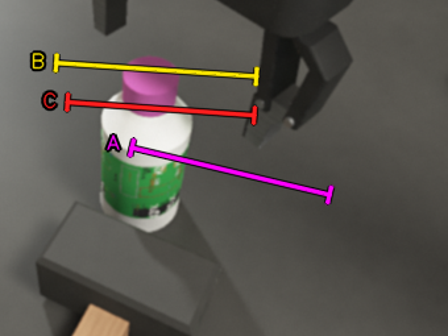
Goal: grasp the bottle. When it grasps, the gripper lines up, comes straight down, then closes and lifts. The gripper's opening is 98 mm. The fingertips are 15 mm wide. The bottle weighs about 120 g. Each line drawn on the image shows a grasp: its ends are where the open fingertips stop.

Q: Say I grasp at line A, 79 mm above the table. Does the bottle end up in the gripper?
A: No
